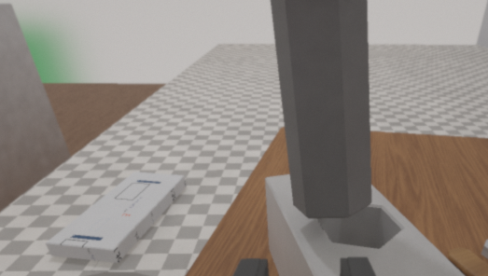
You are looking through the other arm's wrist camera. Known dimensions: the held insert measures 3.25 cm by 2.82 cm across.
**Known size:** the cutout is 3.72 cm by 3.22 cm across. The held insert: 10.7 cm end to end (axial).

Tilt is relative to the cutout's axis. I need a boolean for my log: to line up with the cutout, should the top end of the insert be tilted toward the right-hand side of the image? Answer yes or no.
yes
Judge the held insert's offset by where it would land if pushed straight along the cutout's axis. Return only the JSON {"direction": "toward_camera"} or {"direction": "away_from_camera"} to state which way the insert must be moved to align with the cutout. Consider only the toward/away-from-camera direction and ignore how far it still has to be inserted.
{"direction": "away_from_camera"}
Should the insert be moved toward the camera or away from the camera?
away from the camera
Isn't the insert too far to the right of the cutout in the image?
No
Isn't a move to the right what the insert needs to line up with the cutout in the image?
Yes
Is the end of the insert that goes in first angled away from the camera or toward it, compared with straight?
toward
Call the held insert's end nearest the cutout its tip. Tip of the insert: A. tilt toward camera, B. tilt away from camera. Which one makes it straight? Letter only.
B
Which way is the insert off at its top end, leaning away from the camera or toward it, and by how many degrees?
Away from the camera, 11°
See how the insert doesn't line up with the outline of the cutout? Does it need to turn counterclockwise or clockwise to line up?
clockwise
